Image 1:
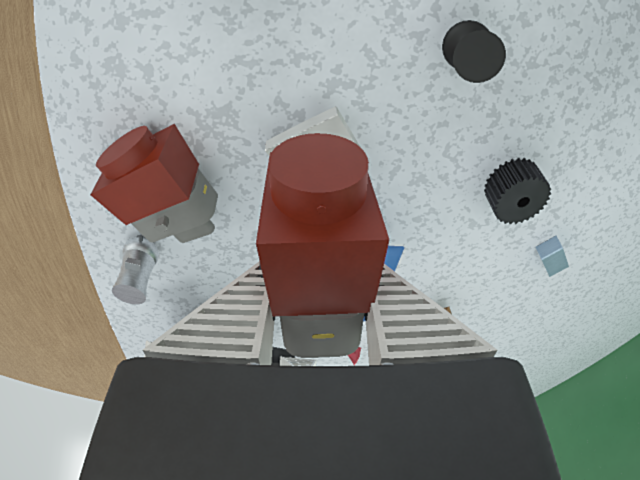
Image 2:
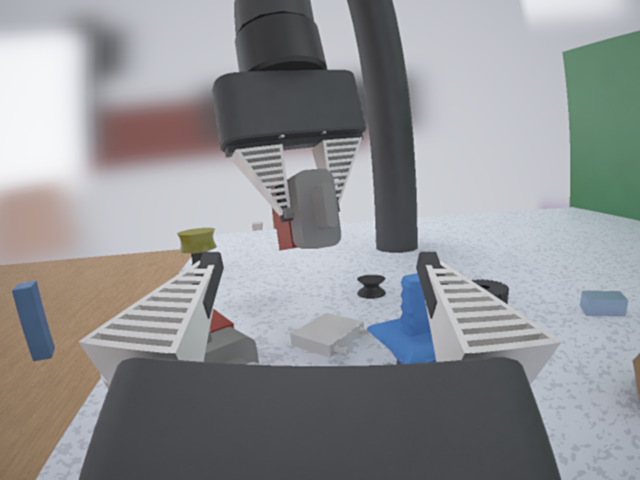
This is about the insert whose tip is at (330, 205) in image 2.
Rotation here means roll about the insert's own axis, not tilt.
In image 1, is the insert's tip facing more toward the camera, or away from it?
Away
